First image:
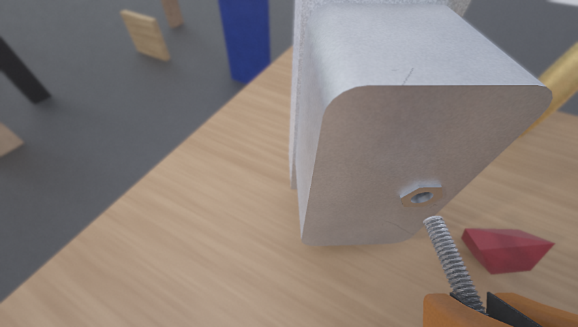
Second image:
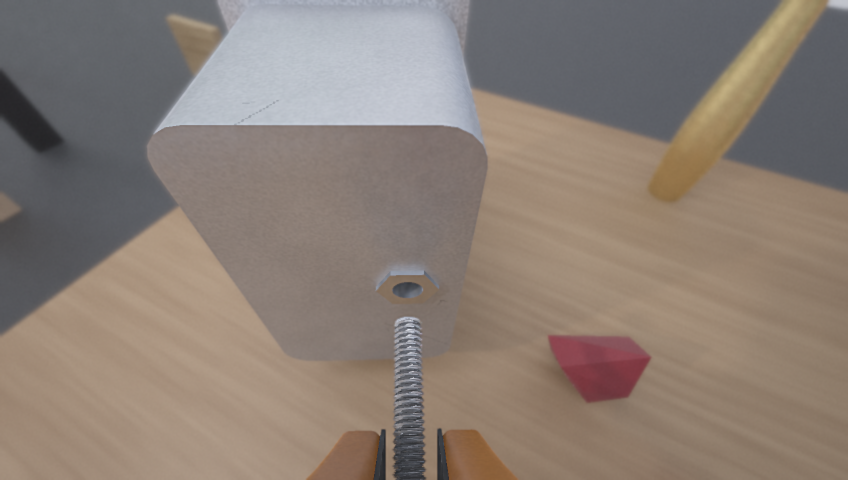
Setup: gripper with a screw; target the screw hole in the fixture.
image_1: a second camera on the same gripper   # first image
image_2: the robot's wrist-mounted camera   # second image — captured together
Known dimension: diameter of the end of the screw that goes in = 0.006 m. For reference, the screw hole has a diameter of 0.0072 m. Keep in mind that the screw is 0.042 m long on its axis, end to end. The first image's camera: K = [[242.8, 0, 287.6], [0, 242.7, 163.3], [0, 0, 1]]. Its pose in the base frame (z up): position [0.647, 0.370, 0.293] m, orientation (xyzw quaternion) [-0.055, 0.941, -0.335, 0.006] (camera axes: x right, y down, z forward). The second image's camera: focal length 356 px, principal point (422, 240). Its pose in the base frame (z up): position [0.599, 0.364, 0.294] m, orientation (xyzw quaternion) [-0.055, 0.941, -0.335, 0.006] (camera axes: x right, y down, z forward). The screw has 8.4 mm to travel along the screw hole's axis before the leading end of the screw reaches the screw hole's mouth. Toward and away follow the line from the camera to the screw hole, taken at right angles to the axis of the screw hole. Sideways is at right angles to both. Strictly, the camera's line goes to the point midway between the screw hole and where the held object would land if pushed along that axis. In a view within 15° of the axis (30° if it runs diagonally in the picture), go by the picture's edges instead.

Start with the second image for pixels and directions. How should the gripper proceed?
It's lined up and straight, so push it straight in.
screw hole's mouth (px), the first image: (421, 197)
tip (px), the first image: (432, 219)
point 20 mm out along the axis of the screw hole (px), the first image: (448, 257)
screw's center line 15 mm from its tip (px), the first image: (454, 269)
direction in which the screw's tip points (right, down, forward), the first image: [-0.03, -0.78, 0.63]
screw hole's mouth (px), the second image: (407, 290)
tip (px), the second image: (408, 322)
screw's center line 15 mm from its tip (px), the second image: (408, 395)
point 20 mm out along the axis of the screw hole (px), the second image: (408, 378)
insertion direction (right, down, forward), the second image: [-0.04, -0.78, 0.63]
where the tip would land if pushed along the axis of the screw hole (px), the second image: (407, 289)
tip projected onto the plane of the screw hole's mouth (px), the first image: (422, 197)
